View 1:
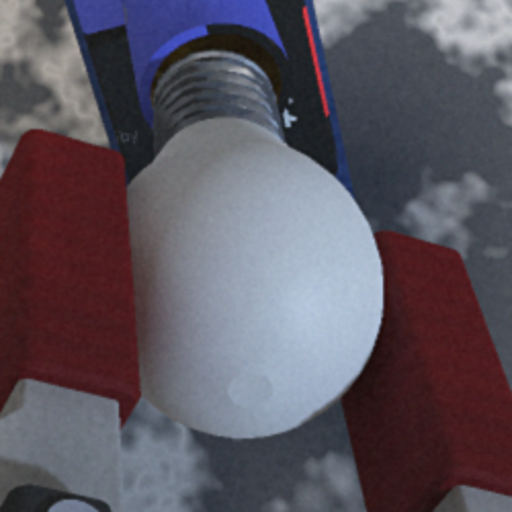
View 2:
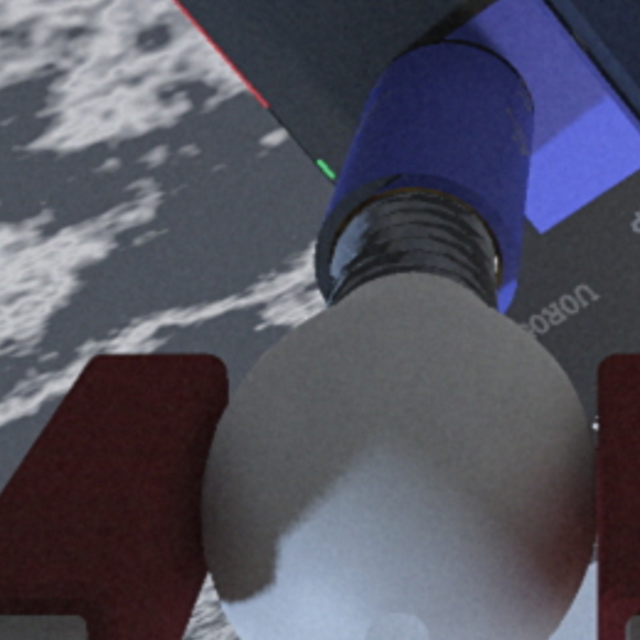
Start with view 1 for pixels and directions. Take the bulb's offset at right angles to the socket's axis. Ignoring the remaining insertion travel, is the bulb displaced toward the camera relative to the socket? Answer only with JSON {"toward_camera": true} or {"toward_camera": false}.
{"toward_camera": false}
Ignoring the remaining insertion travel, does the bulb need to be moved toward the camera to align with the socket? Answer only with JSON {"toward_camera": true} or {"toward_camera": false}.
{"toward_camera": true}
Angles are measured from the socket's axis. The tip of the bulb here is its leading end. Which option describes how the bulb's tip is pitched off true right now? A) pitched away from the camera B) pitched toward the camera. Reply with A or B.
A
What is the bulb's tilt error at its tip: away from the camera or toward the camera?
The tip is off by 3° away from the camera.
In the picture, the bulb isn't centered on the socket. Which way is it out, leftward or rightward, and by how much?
Leftward, 1 mm
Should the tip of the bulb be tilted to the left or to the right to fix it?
The tip should be tilted to the left.
